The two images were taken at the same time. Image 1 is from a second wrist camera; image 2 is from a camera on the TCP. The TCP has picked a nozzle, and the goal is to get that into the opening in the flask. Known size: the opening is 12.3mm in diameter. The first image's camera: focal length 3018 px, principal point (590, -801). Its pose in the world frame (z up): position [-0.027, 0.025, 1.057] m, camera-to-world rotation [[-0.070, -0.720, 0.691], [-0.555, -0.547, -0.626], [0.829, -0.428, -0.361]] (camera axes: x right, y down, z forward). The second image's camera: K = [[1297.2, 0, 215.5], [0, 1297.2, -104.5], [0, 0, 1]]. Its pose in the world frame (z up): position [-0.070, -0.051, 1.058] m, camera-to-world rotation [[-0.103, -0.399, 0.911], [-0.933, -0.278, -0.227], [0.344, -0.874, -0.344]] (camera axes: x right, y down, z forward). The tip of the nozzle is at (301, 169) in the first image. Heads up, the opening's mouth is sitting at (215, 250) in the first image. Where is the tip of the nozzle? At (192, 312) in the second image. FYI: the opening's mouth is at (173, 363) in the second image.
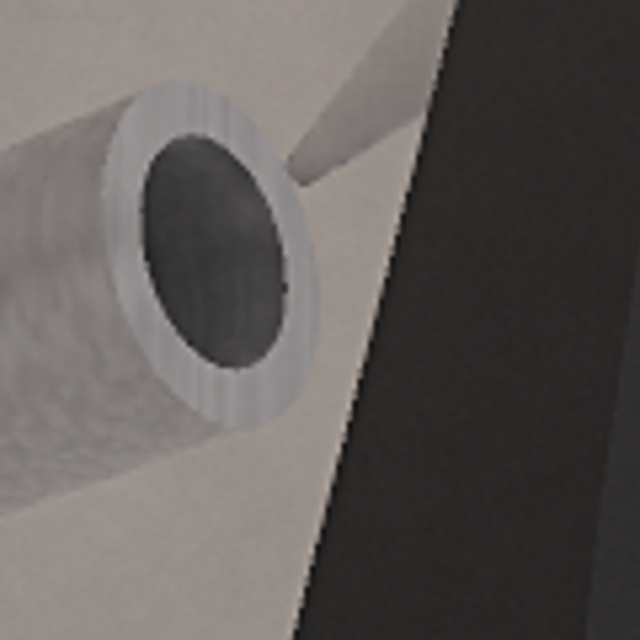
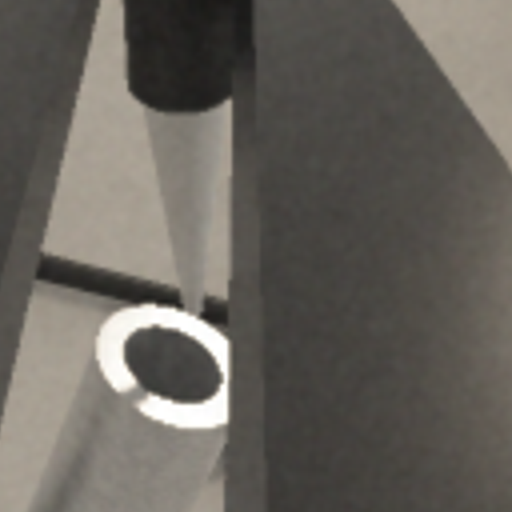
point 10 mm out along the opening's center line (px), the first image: (366, 191)
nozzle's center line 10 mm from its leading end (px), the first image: (400, 78)
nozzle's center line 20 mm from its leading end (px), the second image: (187, 161)
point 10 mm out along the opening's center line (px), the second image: (202, 296)
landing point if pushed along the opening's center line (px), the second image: (178, 345)
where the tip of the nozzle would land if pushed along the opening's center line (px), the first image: (226, 198)

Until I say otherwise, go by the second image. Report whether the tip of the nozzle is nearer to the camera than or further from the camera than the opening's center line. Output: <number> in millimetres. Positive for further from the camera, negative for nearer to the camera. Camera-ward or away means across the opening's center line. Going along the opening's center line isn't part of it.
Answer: 3.3

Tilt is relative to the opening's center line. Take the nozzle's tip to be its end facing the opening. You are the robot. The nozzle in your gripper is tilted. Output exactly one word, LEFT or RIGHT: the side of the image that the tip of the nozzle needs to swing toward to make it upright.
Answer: LEFT

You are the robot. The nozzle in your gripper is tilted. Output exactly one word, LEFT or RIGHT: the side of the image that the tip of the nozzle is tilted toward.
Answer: RIGHT

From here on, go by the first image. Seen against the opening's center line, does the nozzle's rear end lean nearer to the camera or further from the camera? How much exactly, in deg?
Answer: 17° nearer

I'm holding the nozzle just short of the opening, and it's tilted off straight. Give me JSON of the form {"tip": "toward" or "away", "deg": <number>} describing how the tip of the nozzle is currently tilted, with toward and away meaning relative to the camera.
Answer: {"tip": "away", "deg": 17}
